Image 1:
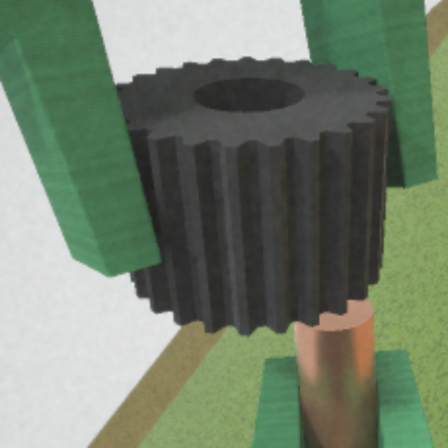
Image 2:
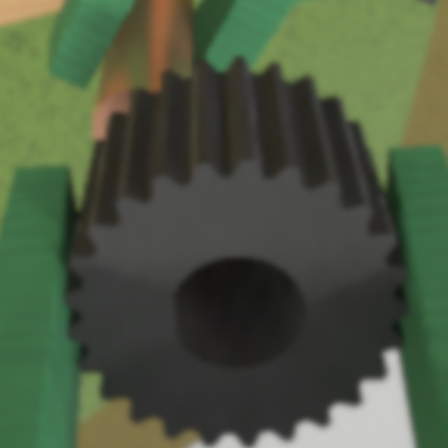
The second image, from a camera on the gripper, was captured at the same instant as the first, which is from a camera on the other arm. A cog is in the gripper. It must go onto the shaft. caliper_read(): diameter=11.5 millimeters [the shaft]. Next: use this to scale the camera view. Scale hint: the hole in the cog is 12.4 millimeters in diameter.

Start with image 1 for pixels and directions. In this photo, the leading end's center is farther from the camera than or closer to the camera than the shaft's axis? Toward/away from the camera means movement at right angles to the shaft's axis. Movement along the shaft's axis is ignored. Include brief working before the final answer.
Image 1: leading end at (258, 260), shaft at (333, 311)
Image 2: leading end at (231, 187), shaft at (140, 129)
Let g be the gap along the axis, d the offset away from image 1's camera, and s the offset to the right in image 1
s ≈ -9.5 mm
In image 1 it looks 7.0 mm out along the axis: 0.89 g + 0.46 d + 0.03 s = 7.0
In image 2 it looks 5.4 mm out along the axis: 0.61 g + 0.75 d - 0.27 s = 5.4
Solving: g = 10.8 mm, d = -5.0 mm
=> closer
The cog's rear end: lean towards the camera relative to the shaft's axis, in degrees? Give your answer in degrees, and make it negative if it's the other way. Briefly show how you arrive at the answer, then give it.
If it were straight, the cog would be seen about 67° from end-on
It's seen about 59° from end-on
Its rear end leans 67 - 59 = 8° closer to the camera, so its leading end points farther from the camera
=> 8
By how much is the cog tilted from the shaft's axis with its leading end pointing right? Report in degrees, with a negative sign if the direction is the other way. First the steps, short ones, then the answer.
Leading end at (258, 260)
20 mm back along its center line: (249, 108)
If it were straight, that would be at (241, 102)
The difference has a component of 9.1 px right
At about 8.81 px/mm, that's 9.1 / 8.81 = 1.0 mm
Its rear end leans asin(1.0 / 20) = 3° that way, so its leading end points left
=> -3
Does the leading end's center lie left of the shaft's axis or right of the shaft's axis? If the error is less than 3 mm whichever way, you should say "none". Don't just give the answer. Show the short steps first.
Leading end at (258, 260), shaft at (333, 311)
Gap along the axis ≈ 10.7 mm
Pushed straight on, it lands at (266, 333)
Its miss has a component of 68.4 px left
Scale that way ≈ 7.24 px/mm
Offset = 68.4 / 7.24 = 9.4 mm
=> left
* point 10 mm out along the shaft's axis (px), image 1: (329, 245)
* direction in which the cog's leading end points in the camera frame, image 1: [-0.02, 0.85, 0.53]
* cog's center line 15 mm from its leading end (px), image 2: (235, 269)
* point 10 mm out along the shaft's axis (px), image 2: (134, 184)
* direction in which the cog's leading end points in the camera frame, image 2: [-0.02, -0.36, 0.93]
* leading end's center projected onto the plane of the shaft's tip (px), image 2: (230, 128)
